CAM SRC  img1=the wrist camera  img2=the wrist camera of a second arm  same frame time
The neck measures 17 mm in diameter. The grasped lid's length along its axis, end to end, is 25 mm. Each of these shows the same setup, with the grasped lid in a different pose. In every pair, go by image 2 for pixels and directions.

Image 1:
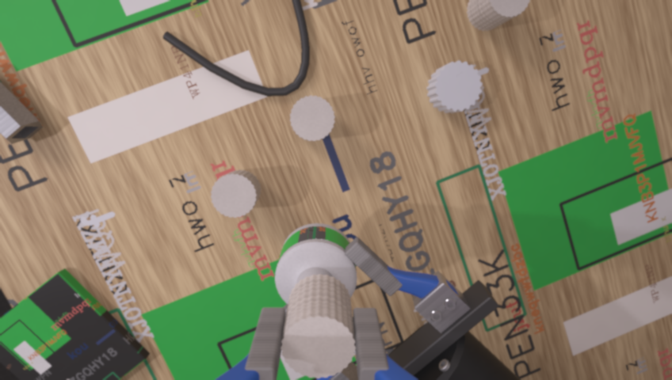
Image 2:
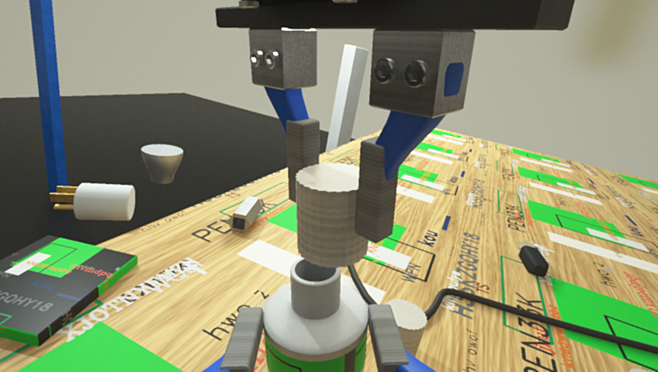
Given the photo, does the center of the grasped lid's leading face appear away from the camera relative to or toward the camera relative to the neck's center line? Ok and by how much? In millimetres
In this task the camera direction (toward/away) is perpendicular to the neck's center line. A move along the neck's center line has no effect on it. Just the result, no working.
Away, 2 mm
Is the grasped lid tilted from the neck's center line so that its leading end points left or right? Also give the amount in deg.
0°
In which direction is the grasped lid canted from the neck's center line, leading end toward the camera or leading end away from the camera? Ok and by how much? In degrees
0°
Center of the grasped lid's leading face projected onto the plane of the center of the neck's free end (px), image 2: (332, 264)

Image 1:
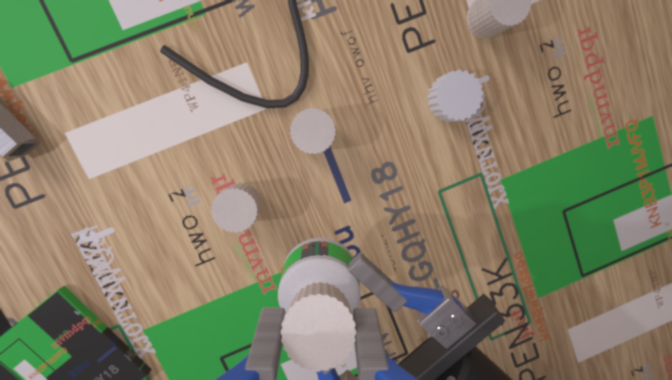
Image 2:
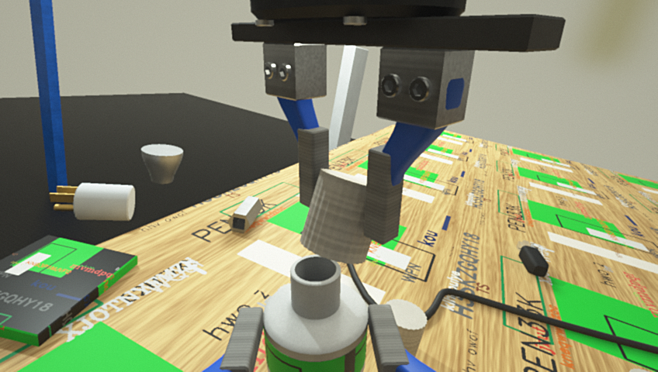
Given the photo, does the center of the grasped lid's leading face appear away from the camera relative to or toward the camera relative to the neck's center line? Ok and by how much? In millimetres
Away, 5 mm
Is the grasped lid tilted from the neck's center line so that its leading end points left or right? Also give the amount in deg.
Left, 16°
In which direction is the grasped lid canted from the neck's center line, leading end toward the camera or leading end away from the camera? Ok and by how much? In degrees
Toward, 15°
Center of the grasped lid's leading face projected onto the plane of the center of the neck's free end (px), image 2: (332, 260)

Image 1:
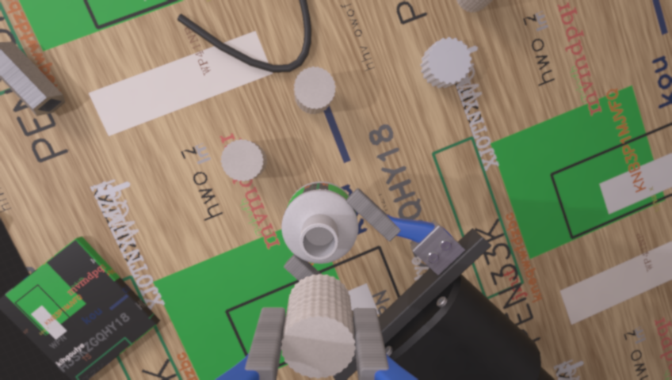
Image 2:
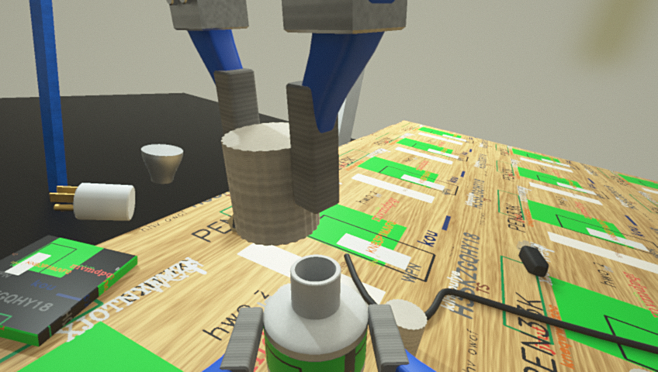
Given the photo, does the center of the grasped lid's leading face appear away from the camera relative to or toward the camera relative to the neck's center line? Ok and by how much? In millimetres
Toward, 10 mm
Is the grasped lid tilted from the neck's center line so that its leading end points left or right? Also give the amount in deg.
Right, 2°
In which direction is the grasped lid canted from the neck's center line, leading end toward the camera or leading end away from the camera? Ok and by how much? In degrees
Away, 2°
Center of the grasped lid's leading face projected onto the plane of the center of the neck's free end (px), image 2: (281, 289)
